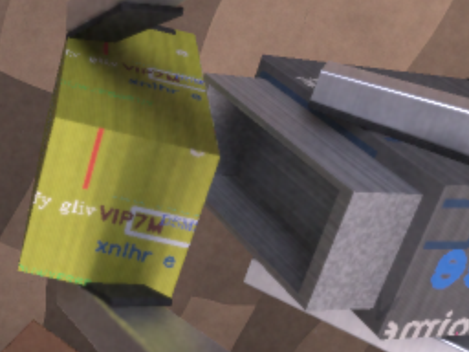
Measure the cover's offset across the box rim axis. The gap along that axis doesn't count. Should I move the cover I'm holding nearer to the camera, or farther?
I should move it nearer.
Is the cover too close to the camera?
No.
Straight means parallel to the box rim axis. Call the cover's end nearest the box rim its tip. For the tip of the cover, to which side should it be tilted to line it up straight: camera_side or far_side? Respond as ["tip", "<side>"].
["tip", "far_side"]
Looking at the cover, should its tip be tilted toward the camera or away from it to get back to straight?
away
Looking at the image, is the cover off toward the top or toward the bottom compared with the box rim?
It's off toward the top of the image.
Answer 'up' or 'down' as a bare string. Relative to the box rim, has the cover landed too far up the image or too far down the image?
up
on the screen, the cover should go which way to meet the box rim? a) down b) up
a
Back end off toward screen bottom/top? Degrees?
Toward screen top, 10°
